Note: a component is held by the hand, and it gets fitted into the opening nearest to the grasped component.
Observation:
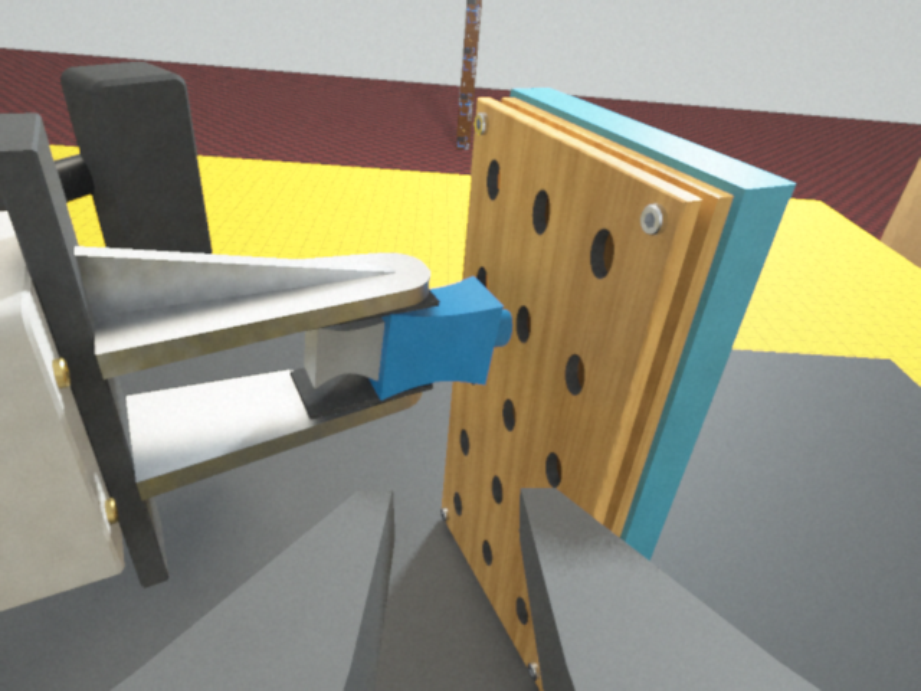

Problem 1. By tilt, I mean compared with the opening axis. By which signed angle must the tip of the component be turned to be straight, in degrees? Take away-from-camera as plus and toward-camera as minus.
-3°
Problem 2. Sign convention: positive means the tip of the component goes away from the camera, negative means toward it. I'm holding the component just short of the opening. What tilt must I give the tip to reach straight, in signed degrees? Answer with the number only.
-3
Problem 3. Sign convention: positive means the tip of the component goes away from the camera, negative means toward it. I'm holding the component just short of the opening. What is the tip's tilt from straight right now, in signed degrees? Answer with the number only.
3
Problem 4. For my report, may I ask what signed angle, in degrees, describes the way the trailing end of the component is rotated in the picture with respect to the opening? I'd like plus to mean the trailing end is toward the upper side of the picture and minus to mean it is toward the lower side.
+4°
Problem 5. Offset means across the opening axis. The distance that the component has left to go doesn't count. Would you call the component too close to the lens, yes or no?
Yes
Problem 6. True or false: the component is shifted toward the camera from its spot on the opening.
True
